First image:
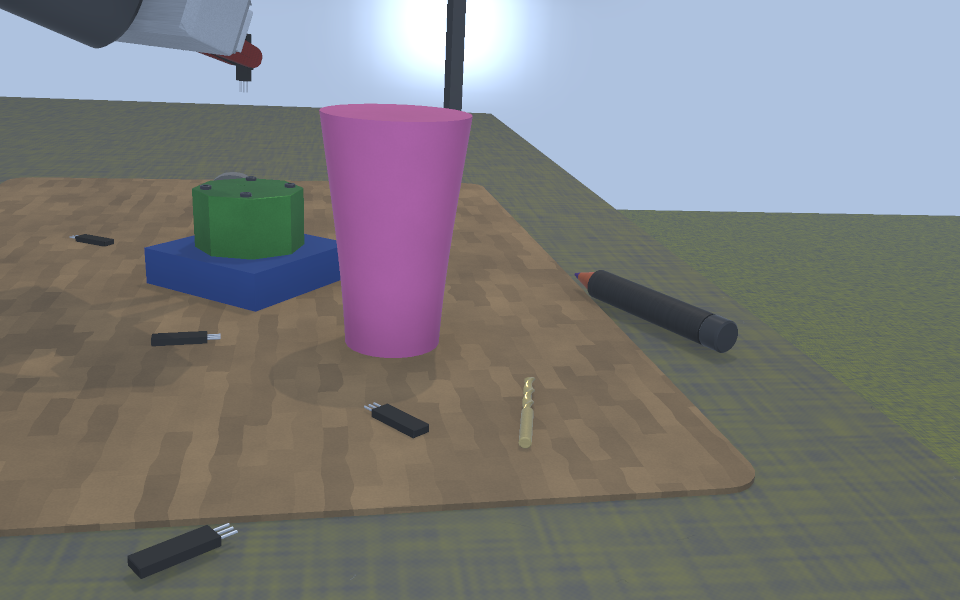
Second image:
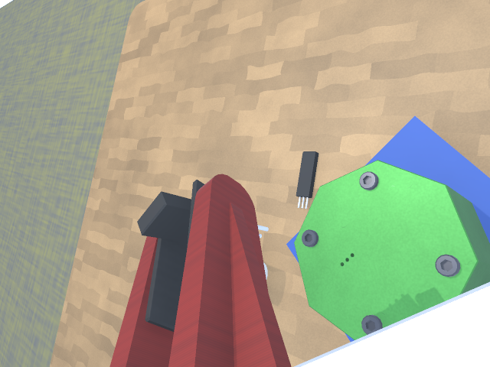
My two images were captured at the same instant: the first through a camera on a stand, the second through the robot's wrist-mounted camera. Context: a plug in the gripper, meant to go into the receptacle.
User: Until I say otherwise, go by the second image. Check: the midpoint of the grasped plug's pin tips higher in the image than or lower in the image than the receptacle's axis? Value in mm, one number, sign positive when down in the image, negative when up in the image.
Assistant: -3.4
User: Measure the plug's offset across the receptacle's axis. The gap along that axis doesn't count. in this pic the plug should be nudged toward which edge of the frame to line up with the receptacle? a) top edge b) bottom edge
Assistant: b
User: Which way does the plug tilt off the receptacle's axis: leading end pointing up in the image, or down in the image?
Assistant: down
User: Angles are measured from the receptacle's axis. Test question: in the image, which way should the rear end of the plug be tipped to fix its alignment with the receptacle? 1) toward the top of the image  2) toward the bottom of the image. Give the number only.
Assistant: 2
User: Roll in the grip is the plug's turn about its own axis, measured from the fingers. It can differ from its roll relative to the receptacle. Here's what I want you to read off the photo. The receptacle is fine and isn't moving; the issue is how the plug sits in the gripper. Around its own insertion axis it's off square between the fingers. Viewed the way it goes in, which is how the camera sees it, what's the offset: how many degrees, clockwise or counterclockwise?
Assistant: 12 degrees counterclockwise
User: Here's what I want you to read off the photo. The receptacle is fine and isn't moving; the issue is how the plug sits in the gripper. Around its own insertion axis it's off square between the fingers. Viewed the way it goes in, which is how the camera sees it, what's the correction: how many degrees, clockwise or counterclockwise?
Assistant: 12 degrees clockwise
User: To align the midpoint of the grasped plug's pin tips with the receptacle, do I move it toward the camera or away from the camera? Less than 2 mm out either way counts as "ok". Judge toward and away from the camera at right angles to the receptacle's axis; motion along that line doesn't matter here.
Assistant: away
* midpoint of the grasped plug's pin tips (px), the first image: (243, 92)
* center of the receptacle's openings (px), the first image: (241, 185)
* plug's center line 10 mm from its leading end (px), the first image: (243, 74)
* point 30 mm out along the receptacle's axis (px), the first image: (239, 134)
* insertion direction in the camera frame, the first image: [-0.05, 0.95, 0.31]
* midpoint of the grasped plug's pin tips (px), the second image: (260, 235)
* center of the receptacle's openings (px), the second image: (347, 259)
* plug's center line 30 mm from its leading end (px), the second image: (161, 215)
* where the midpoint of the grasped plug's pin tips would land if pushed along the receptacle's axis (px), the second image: (358, 251)
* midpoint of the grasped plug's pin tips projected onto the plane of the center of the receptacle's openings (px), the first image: (246, 186)
